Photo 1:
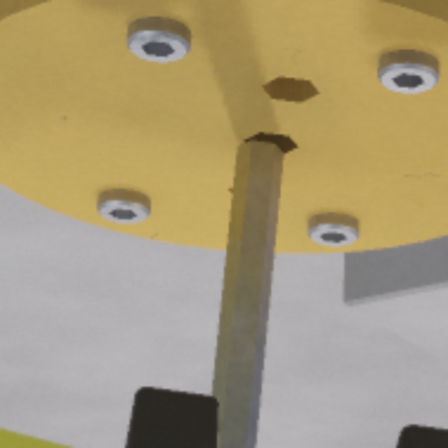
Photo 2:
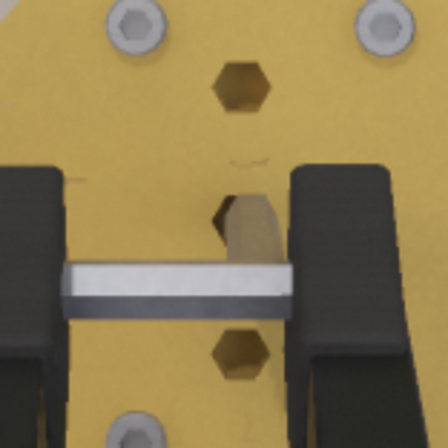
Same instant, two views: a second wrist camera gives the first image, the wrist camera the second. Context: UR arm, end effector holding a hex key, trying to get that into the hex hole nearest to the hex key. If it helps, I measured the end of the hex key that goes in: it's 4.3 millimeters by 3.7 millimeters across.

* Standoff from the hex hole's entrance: 0.2 mm

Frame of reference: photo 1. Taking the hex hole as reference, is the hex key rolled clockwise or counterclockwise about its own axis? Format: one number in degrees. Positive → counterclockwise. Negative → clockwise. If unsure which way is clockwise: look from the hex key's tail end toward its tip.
0
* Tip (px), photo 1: (260, 147)
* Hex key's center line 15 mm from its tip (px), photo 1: (245, 302)

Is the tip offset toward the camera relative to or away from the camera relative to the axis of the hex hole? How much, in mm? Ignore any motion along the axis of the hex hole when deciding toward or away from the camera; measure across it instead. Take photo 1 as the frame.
0.5 mm away
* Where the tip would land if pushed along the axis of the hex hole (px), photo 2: (251, 214)
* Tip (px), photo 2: (251, 214)
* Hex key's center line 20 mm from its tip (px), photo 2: (255, 250)
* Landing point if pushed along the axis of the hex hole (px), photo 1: (261, 145)

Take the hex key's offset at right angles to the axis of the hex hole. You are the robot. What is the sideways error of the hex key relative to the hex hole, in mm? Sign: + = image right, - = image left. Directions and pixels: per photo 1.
-0.9 mm

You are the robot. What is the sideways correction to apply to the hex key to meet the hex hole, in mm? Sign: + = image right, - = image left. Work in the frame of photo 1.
+0.9 mm
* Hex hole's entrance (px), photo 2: (241, 221)
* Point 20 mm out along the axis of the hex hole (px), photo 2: (234, 257)
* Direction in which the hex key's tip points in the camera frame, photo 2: [-0.06, -0.08, 1.00]
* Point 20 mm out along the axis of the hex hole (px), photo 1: (259, 353)
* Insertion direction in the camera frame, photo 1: [0.02, -0.94, 0.33]

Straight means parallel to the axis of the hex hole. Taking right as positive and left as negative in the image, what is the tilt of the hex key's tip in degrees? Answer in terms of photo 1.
2°

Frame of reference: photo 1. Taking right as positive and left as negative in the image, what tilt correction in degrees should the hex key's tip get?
-2°
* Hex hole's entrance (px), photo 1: (271, 144)

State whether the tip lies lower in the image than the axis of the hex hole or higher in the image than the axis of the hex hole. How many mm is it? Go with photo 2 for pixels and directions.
0.6 mm higher
